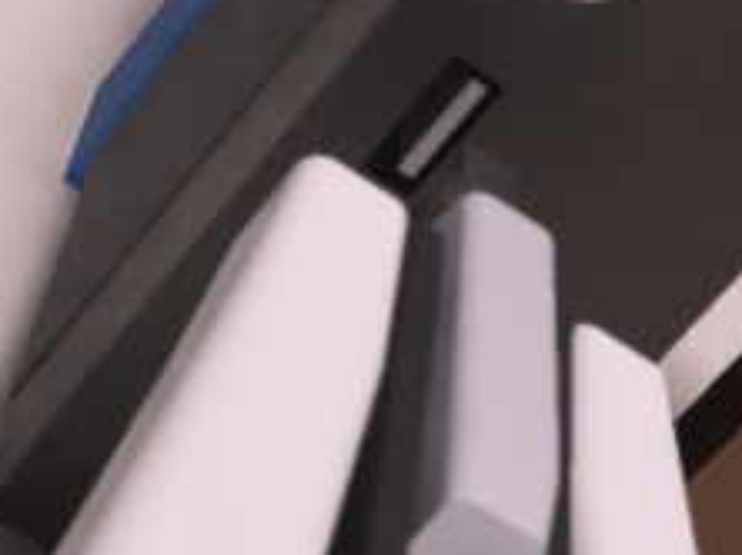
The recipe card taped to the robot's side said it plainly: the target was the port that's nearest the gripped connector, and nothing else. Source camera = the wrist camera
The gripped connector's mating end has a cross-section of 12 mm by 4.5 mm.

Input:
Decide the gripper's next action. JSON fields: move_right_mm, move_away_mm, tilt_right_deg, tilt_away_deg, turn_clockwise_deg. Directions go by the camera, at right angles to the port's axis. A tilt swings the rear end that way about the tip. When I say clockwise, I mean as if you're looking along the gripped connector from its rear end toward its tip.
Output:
{"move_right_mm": -1.3, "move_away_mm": -2.0, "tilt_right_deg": 0, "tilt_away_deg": 0, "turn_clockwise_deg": 1}
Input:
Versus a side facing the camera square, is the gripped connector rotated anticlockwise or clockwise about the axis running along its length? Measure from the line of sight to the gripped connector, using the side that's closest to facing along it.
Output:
clockwise
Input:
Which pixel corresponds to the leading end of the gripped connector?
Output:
(443, 213)
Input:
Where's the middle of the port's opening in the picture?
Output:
(432, 128)
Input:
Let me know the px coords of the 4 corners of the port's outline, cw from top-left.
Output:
(455, 53), (505, 87), (409, 200), (359, 167)
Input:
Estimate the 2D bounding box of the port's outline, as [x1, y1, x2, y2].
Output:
[359, 53, 505, 200]
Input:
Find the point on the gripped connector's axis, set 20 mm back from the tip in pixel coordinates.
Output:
(433, 370)
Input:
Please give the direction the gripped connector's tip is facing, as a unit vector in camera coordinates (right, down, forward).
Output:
[-0.03, -0.43, 0.90]
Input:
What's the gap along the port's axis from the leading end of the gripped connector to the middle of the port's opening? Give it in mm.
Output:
9 mm
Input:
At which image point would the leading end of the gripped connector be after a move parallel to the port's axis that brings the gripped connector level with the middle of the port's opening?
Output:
(447, 151)
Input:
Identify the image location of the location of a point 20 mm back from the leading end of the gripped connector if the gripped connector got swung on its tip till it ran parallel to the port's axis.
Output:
(433, 370)
